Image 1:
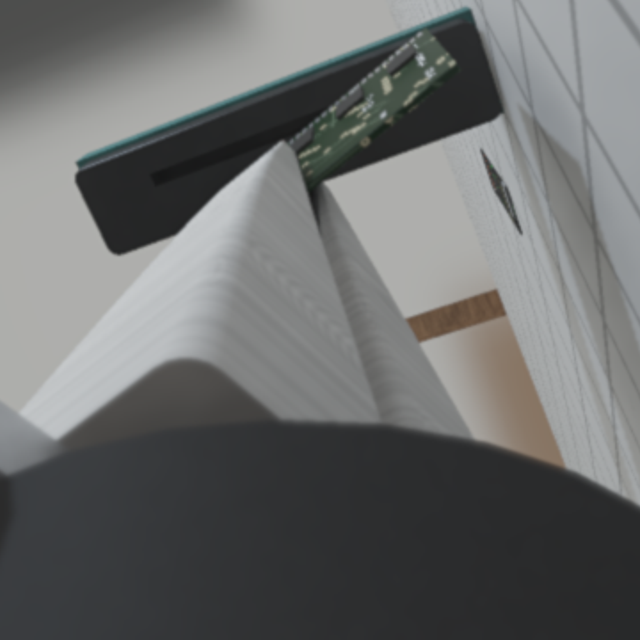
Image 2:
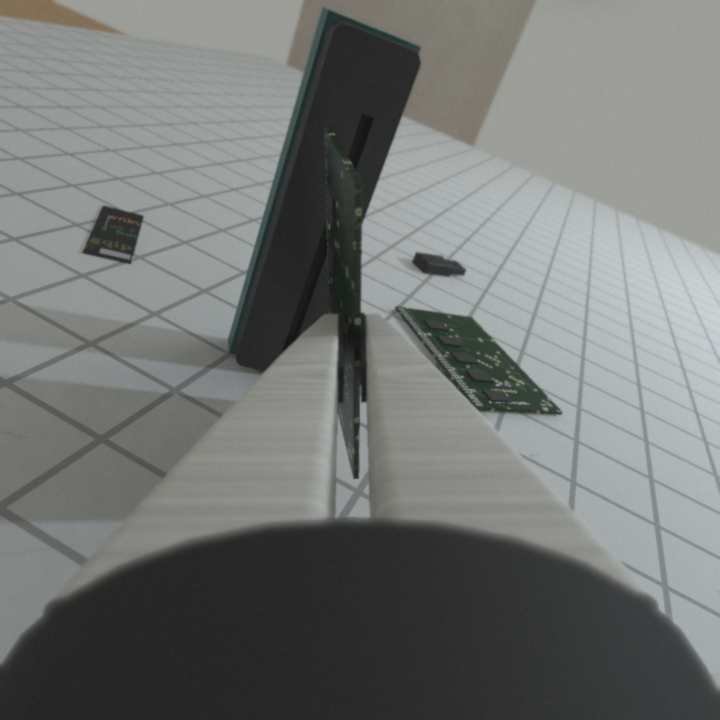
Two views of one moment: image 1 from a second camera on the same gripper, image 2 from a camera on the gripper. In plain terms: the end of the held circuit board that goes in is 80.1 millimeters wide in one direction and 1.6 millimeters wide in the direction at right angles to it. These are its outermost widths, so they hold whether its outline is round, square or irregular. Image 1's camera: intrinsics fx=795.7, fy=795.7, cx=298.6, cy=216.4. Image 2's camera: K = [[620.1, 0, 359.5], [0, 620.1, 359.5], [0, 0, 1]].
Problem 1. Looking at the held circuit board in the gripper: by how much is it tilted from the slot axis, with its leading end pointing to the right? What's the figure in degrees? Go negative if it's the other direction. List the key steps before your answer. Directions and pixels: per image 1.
Leading end at (294, 141)
10 mm back along its center line: (292, 153)
If it were straight, that would be at (291, 151)
The difference has a component of 0.6 px to the right
At about 4.4 px/mm, that's 0.6 / 4.4 = 0.1 mm
Its tail end leans asin(0.1 / 10) = 1° that way, so its leading end points to the left
=> -1
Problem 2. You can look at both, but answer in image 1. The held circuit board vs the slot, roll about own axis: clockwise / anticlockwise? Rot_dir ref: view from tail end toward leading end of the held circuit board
Anticlockwise
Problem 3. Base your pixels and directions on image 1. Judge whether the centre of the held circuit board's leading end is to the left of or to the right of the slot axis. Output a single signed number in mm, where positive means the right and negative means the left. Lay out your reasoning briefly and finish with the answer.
Leading end at (294, 141), slot at (296, 126)
Gap along the axis ≈ 15.7 mm
Pushed straight in, it lands at (298, 128)
Its miss has a component of 2.2 px to the right
Scale that way ≈ 3.88 px/mm
Offset = 2.2 / 3.88 = 0.6 mm
=> +0.6
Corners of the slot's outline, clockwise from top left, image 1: (149, 174), (447, 61), (451, 75), (155, 186)
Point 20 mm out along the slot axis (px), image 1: (290, 143)
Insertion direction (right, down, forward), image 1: [0.06, -0.31, 0.95]
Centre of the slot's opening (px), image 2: (323, 245)
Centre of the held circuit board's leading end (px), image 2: (329, 266)
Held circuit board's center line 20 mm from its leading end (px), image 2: (339, 297)
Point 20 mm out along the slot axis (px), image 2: (334, 272)
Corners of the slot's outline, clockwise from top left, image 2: (362, 113), (374, 118), (292, 353), (282, 351)
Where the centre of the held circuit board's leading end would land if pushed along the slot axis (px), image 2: (321, 245)
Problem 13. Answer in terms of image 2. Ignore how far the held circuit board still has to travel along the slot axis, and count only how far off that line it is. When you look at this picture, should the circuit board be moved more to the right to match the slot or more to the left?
right
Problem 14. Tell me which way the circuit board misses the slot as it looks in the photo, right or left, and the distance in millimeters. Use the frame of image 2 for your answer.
Left, 0.7 millimeters
